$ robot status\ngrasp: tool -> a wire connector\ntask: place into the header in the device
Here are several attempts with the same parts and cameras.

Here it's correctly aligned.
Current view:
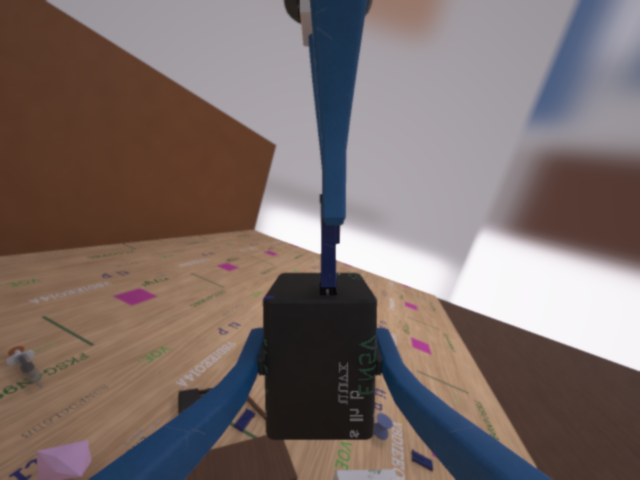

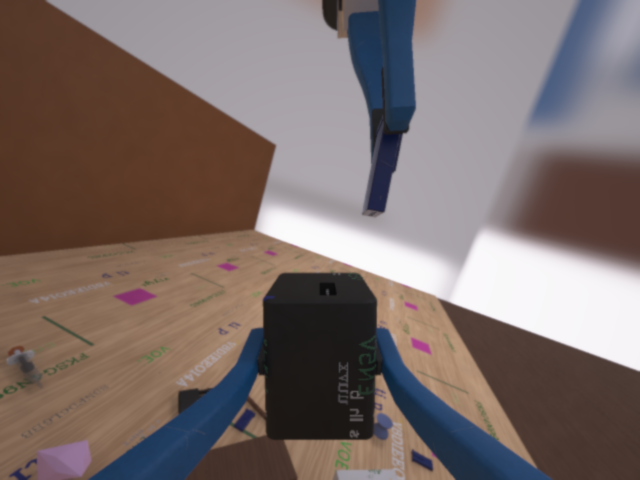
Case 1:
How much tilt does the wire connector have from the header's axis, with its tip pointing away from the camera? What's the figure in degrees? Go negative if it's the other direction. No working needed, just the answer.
-7.1
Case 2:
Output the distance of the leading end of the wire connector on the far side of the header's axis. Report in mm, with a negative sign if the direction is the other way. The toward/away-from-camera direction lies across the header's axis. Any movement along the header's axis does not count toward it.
-5.4
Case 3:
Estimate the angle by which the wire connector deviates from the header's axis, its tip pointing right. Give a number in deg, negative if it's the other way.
-10.3
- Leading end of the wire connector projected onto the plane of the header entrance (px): [370, 295]
